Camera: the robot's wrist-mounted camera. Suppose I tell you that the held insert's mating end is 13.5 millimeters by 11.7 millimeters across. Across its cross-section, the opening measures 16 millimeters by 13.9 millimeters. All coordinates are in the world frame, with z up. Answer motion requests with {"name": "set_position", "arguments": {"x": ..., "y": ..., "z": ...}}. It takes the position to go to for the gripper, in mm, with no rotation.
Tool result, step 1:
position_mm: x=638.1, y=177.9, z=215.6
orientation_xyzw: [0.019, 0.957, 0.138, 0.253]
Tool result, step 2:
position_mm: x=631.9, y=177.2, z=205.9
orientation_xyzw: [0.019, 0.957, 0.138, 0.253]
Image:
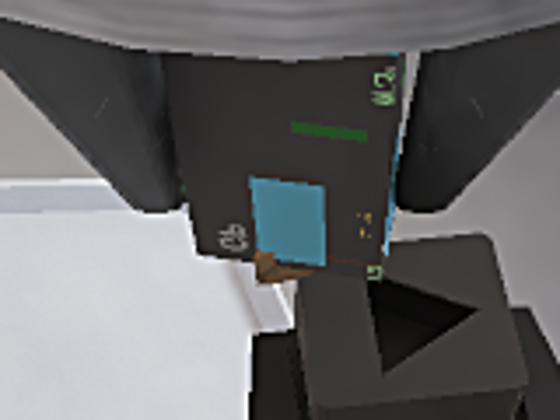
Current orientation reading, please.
[0.019, 0.957, 0.138, 0.253]
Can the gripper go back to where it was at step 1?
{"name": "set_position", "arguments": {"x": 638.1, "y": 177.9, "z": 215.6}}
